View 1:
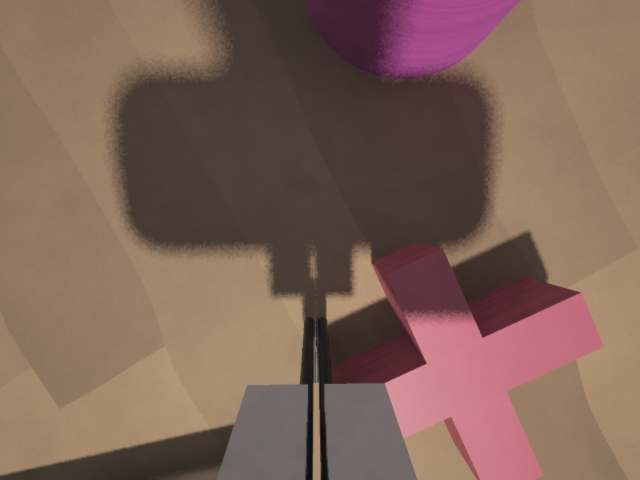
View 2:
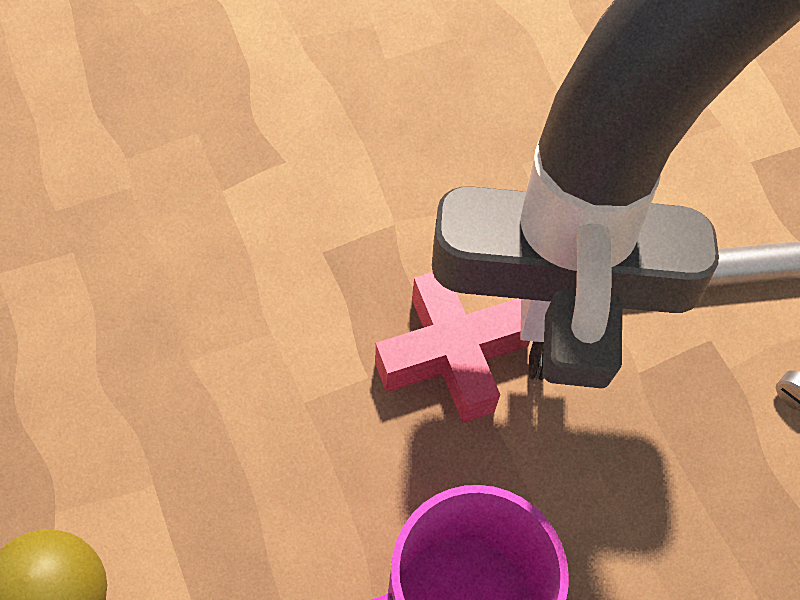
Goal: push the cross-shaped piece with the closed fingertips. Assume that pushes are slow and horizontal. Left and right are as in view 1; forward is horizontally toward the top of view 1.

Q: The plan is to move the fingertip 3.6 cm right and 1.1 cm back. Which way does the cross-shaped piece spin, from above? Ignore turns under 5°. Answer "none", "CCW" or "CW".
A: CCW

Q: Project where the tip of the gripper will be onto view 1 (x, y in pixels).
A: (411, 364)

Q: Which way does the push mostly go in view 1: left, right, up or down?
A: right

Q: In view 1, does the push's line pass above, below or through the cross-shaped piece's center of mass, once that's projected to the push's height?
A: Below it

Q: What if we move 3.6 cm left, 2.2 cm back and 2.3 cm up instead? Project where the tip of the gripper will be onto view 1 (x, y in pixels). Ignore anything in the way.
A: (198, 435)
